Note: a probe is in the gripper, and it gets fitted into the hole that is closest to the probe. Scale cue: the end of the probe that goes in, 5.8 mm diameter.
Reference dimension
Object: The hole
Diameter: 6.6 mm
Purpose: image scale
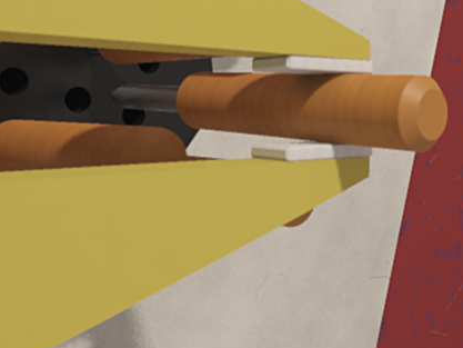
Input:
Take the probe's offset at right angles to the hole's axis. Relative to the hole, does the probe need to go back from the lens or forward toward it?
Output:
Forward toward the lens, 2.9 mm.

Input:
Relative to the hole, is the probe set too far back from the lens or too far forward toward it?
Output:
Too far back from the lens, 2.9 mm.

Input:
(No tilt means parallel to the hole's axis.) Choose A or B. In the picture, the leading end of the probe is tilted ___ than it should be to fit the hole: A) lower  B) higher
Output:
B

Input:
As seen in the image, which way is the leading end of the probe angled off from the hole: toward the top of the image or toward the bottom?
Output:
top

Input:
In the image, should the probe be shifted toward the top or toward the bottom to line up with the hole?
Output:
Toward the bottom

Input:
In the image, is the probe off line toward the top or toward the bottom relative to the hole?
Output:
Toward the top

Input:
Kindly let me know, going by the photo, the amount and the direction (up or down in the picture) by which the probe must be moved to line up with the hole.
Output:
Down, 1.1 mm
